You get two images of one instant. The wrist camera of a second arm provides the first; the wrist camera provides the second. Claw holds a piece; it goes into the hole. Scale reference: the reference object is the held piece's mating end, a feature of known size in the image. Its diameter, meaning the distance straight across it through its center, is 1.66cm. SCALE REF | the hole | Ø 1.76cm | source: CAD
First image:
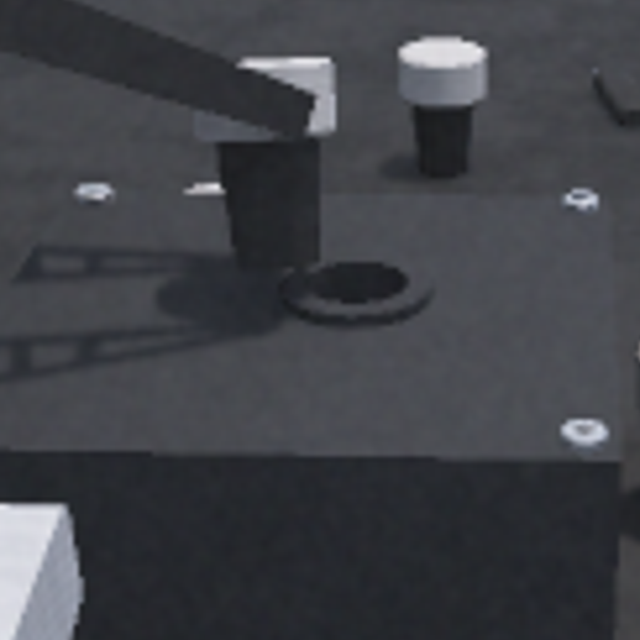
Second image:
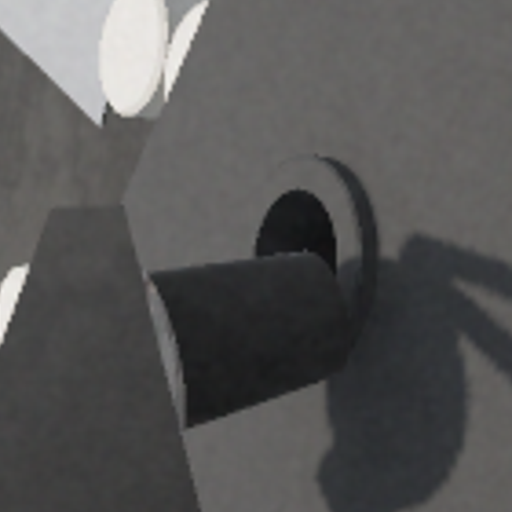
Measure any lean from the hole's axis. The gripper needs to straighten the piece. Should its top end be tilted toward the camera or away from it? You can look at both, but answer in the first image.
toward
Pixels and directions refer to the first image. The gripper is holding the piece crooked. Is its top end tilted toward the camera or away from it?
away
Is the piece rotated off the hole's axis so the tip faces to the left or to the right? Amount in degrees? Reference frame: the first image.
Right, 1°
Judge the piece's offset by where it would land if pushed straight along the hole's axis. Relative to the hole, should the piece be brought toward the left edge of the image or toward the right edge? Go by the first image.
It should be brought toward the right edge.
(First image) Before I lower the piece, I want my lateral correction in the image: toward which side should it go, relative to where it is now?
The right.
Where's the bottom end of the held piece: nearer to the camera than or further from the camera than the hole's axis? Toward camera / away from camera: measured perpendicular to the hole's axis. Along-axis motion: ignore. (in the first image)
Nearer
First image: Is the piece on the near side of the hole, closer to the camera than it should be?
Yes
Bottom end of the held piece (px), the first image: (278, 264)
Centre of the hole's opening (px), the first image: (356, 282)
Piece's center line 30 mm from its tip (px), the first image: (261, 78)
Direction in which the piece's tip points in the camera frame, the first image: [0.05, 0.96, 0.28]
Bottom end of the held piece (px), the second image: (317, 314)
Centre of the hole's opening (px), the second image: (293, 264)
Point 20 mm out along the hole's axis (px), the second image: (141, 253)
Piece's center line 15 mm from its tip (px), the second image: (191, 345)
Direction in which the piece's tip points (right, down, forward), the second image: [0.92, -0.16, 0.35]
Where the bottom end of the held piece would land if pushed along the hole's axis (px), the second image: (350, 316)
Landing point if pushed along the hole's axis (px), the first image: (279, 288)
